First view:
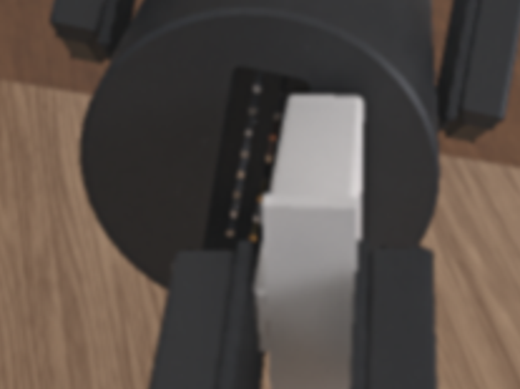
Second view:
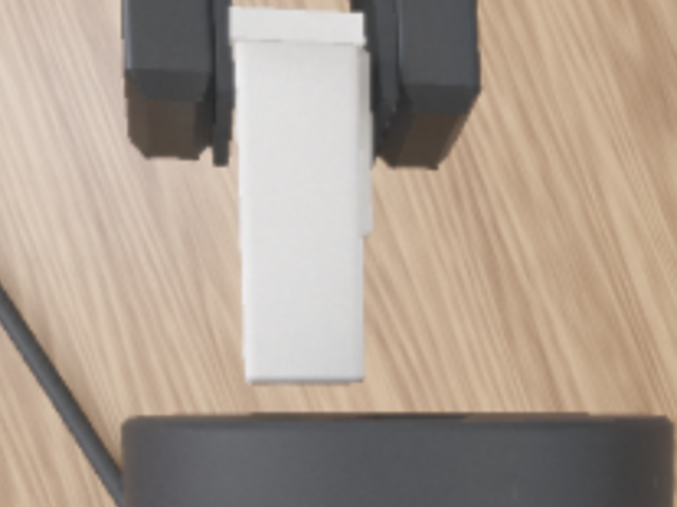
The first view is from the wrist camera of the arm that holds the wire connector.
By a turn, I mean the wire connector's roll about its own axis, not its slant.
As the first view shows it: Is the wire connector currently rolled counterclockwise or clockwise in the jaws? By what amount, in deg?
Clockwise, 3.3°
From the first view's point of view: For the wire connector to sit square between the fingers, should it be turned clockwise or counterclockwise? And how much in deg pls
Counterclockwise, 3.3°
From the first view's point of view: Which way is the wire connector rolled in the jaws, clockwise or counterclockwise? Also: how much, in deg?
Clockwise, 3.3°
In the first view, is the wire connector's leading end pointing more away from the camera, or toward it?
Away
